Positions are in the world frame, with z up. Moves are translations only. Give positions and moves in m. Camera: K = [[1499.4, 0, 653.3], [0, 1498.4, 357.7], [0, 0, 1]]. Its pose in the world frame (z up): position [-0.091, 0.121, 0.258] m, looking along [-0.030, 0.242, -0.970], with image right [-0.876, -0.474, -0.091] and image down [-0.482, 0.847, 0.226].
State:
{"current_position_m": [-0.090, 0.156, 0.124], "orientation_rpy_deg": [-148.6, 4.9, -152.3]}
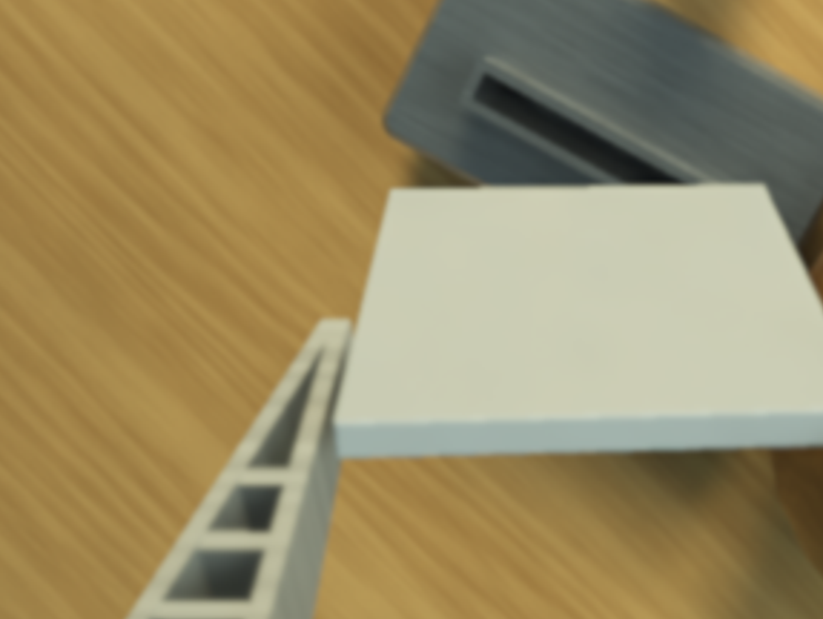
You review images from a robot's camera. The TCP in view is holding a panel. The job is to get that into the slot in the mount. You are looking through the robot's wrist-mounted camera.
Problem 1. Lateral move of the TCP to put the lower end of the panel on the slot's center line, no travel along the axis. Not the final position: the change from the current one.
[0.001, 0.000, 0.000]

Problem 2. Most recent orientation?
[-148.6, 4.9, -152.3]
